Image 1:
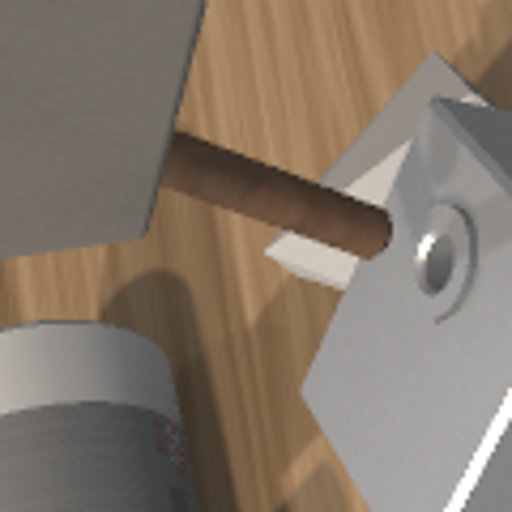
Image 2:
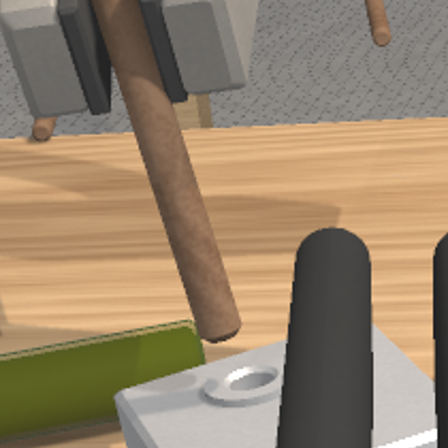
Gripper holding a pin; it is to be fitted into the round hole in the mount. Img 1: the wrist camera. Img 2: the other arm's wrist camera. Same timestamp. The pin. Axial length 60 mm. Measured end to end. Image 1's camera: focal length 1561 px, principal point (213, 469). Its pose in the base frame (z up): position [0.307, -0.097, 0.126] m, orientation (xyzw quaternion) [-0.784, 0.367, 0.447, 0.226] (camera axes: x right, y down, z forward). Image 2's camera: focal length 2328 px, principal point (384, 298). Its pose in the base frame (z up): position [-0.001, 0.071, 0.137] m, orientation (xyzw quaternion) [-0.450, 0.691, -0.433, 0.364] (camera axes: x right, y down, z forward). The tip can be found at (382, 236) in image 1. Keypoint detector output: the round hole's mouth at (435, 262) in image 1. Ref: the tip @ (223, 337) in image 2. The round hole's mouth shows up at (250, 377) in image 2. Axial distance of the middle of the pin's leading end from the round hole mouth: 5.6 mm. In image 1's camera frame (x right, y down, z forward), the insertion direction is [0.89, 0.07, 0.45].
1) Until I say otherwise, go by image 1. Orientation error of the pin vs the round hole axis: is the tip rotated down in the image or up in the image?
down
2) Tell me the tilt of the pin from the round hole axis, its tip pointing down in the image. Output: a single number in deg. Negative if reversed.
9
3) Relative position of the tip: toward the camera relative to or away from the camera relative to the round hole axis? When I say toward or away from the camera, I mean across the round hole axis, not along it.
away
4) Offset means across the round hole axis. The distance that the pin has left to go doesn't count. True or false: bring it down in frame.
True
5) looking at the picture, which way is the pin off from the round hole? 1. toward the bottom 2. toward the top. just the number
2
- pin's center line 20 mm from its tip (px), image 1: (208, 172)
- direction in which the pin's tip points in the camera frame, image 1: [0.85, 0.22, 0.49]
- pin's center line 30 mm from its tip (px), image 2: (146, 95)
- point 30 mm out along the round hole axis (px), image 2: (197, 141)
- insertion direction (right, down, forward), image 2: [0.18, 0.91, 0.38]
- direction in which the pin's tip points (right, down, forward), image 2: [0.28, 0.93, 0.25]
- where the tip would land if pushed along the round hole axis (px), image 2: (233, 380)
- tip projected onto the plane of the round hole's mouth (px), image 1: (429, 244)
